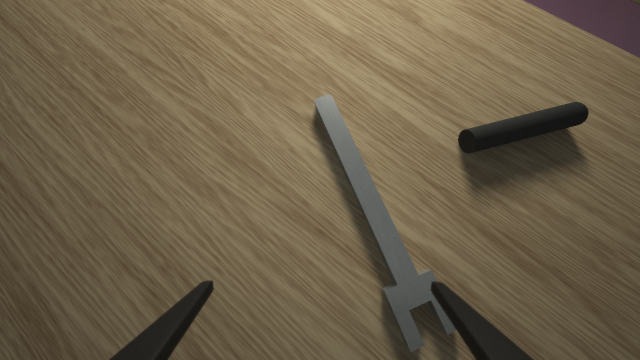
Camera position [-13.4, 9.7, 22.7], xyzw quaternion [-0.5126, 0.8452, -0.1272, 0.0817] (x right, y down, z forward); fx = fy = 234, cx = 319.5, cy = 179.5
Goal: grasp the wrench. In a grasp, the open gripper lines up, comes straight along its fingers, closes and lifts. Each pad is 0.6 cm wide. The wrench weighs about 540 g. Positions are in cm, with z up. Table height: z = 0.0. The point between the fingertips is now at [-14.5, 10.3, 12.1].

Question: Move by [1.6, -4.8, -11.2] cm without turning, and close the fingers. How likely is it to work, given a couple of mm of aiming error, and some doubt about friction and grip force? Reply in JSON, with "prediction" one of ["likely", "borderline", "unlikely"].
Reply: {"prediction": "borderline"}

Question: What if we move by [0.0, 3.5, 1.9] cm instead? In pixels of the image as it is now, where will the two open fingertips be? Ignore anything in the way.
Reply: [83, 347] and [367, 349]

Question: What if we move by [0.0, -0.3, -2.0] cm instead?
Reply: [235, 277] and [417, 278]

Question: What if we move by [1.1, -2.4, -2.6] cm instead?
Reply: [268, 238] and [433, 238]

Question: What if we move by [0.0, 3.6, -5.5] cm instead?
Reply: [197, 302] and [343, 303]

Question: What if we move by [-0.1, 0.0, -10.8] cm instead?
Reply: [269, 270] and [375, 270]

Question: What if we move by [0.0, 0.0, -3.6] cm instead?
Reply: [241, 276] and [402, 277]

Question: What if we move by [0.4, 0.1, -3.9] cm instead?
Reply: [240, 270] and [396, 271]
